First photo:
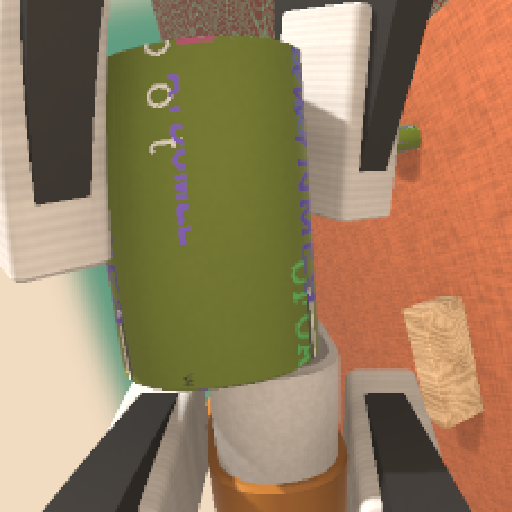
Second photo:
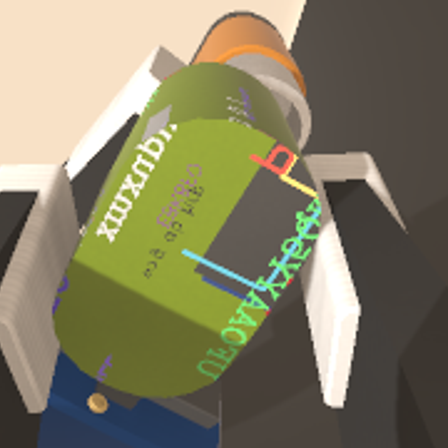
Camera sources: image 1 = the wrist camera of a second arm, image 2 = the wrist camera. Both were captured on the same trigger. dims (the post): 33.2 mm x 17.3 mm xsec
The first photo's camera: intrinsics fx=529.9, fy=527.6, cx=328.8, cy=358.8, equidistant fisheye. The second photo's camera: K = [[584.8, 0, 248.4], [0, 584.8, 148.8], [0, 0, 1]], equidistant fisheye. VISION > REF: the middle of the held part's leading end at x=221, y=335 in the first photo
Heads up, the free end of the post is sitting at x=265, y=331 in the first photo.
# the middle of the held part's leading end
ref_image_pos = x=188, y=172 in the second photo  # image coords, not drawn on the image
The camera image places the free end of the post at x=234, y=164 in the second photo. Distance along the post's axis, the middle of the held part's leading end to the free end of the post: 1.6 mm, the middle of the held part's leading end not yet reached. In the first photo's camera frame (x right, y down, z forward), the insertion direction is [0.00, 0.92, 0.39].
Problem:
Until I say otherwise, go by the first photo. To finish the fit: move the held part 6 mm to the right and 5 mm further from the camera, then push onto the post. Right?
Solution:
Not yet. Tilt the held part's tail end 2° to the right and 4° nearer to the camera, pivoting on its leading end. Then make that move, and slide it straight on.
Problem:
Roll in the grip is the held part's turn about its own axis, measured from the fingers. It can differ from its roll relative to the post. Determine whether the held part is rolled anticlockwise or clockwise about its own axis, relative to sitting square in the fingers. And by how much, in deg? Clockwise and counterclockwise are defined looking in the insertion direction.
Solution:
Clockwise, 32°
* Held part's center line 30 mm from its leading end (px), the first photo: x=200, y=110
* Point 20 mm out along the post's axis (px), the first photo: x=260, y=193
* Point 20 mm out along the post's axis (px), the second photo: x=240, y=222
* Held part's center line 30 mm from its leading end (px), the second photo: x=180, y=259
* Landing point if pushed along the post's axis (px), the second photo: x=188, y=168
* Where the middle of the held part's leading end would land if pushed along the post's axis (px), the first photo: x=221, y=346
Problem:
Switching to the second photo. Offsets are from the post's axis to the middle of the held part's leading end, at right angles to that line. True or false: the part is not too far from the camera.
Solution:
False
